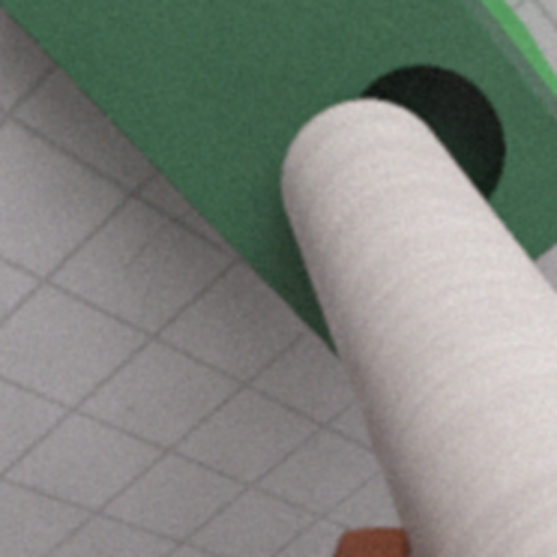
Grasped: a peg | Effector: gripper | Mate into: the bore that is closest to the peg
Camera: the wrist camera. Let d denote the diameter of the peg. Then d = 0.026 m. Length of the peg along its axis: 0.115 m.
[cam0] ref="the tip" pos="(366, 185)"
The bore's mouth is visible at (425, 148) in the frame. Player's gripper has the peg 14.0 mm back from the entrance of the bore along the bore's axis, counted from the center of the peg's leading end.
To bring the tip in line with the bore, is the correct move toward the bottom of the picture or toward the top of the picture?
Up
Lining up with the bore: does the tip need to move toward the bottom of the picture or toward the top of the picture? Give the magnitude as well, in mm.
3 mm up
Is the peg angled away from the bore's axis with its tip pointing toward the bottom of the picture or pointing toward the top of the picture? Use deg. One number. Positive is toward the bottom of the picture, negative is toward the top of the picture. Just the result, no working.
-5
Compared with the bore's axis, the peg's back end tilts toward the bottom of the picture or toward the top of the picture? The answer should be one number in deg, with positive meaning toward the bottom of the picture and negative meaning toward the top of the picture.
5
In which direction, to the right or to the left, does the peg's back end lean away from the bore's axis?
Right
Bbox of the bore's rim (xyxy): [345, 64, 505, 227]
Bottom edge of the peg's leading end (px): (371, 263)
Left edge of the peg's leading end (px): (282, 193)
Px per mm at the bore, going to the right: 6.1
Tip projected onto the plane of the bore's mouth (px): (377, 165)
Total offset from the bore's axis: 9 mm
